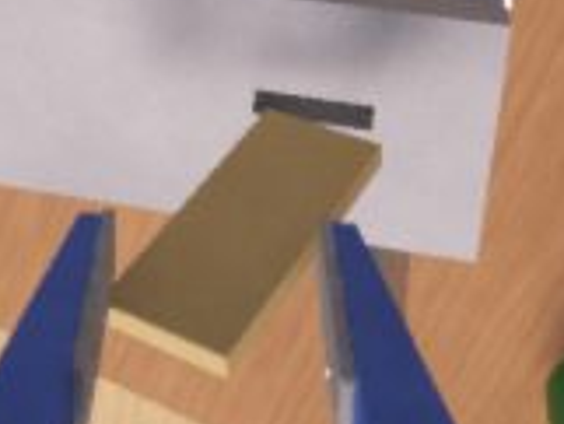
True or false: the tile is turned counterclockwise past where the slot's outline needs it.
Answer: True
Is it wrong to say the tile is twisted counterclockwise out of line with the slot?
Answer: No
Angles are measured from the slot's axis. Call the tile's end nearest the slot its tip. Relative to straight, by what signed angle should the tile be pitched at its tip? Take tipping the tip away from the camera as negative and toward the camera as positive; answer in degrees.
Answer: -20°
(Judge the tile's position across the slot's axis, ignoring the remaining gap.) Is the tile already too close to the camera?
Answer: Yes
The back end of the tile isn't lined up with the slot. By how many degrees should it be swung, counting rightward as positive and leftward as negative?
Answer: +20°
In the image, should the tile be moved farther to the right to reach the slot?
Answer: No
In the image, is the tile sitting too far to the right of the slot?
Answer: Yes
